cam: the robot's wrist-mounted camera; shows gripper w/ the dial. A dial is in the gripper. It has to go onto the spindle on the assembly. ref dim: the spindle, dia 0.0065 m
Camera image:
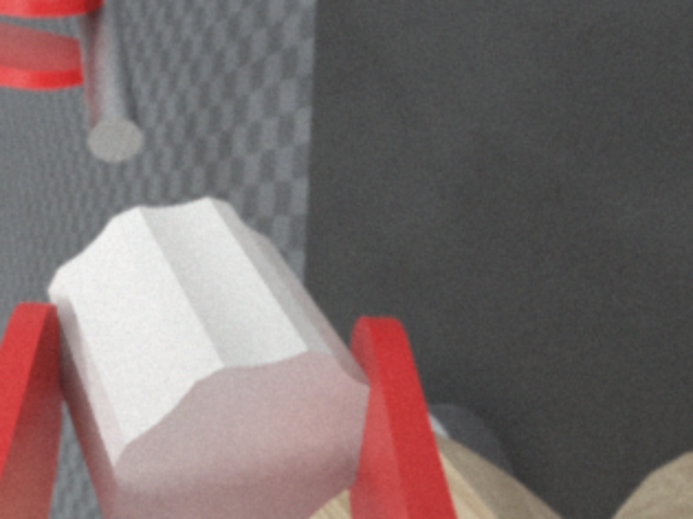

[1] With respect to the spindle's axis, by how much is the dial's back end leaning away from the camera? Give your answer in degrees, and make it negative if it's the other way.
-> -1
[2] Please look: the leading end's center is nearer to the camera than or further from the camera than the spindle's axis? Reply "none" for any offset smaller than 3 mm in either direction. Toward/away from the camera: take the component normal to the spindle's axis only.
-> nearer
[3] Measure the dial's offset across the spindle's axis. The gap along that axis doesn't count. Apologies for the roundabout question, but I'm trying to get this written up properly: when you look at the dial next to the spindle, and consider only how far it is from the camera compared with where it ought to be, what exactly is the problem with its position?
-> It's too close to the camera
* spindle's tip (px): (115, 140)
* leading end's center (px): (161, 297)
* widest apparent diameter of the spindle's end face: 53 px
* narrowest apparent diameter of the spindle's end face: 44 px
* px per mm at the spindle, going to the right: 8.2
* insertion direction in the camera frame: [-0.12, -0.52, 0.85]
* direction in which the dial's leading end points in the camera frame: [-0.34, -0.46, 0.82]
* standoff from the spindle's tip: 33 mm
